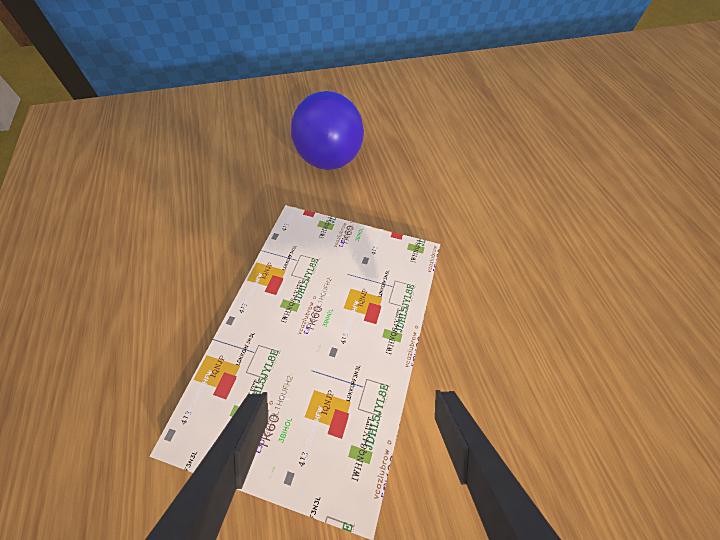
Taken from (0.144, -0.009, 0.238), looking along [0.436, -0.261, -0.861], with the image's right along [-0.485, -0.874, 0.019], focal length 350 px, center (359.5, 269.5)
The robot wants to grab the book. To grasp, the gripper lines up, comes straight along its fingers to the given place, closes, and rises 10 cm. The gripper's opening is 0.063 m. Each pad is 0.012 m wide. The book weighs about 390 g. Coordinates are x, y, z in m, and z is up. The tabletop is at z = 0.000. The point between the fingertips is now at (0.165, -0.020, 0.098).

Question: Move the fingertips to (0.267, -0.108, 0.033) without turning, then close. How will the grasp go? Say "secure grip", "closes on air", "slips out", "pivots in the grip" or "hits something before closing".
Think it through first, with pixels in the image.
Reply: Open fingertips: (348, 230) and (434, 230)
Their height above the table: 0.033 m
Way in: clear.
Between the pads: nothing. They close 0.011 m short of it.
Answer: closes on air

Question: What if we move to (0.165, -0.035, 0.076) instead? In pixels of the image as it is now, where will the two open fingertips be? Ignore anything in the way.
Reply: (311, 397) and (452, 395)

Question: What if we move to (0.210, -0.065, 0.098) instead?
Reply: (323, 267) and (457, 266)

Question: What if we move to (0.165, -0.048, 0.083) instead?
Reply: (336, 379) and (480, 377)
